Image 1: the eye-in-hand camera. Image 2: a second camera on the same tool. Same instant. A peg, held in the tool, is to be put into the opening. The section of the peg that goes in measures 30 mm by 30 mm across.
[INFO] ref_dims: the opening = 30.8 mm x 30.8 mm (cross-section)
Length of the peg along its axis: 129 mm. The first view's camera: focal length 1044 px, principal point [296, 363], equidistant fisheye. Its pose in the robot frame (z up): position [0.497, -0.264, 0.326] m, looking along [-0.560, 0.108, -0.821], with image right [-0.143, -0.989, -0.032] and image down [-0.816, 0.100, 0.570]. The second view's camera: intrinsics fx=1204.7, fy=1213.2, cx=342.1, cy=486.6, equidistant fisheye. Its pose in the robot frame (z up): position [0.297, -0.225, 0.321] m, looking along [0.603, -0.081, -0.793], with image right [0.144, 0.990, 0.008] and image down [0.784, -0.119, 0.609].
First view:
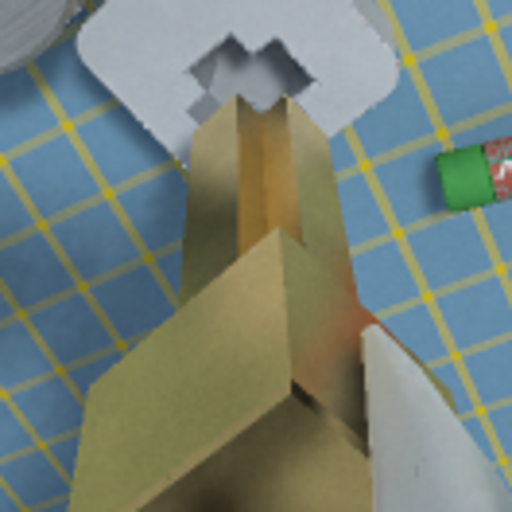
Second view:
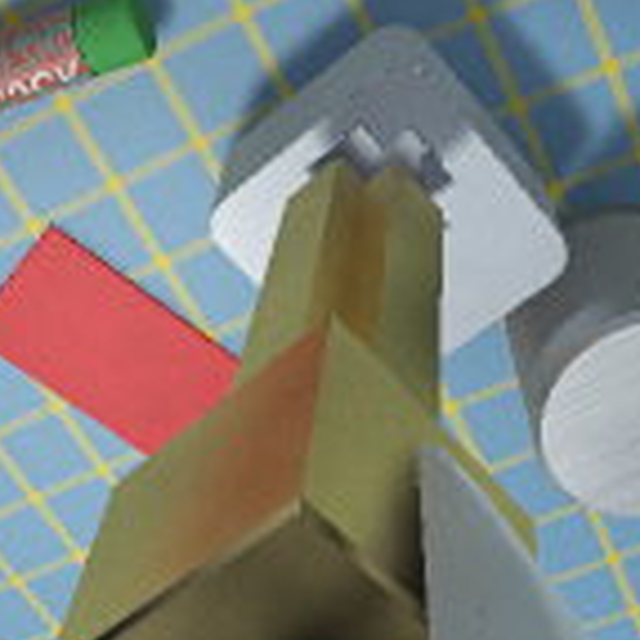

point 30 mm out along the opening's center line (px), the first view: [239, 142]
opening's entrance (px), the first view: [249, 97]
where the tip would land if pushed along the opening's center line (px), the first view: [265, 114]
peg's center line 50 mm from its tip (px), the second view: [344, 353]
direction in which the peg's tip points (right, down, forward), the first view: [-0.05, -0.58, 0.81]
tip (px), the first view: [259, 155]
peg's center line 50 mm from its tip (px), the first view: [264, 261]
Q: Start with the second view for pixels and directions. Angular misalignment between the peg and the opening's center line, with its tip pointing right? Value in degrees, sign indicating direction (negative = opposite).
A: 5
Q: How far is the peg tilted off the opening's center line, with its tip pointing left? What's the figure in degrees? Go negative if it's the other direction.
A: -5
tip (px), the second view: [363, 229]
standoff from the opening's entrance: 26.8 mm
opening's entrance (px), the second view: [379, 196]
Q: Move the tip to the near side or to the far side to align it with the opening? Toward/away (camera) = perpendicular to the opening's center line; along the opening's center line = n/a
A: far side
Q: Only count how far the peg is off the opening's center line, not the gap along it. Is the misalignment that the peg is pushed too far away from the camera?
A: No
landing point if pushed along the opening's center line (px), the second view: [360, 178]
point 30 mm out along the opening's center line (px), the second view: [384, 256]
